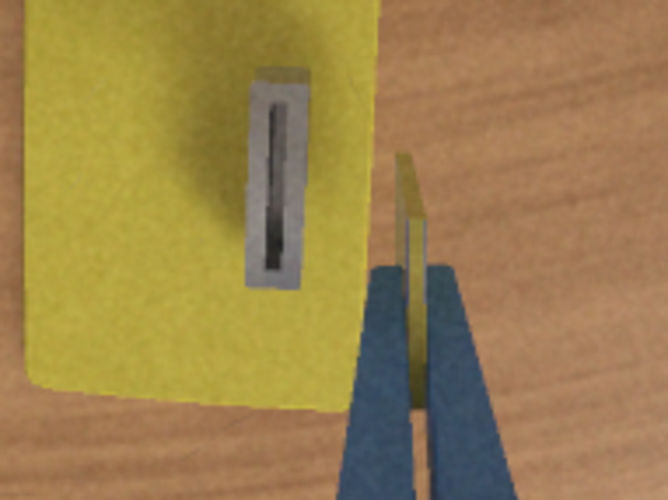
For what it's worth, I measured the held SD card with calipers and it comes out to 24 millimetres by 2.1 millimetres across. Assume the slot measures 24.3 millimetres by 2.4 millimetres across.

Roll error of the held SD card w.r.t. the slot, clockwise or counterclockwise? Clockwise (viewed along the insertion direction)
counterclockwise
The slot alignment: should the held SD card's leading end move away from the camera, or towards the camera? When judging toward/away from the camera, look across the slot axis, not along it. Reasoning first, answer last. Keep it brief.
Leading end at (403, 234), slot at (276, 188)
Gap along the axis ≈ 0.1 mm
Pushed straight in, it lands at (403, 233)
Its miss has a component of 44.7 px away from the camera
Scale that way ≈ 6.85 px/mm
Offset = 44.7 / 6.85 = 6.5 mm
Answer: towards
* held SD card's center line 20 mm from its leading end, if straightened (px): (411, 283)
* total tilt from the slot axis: 0°
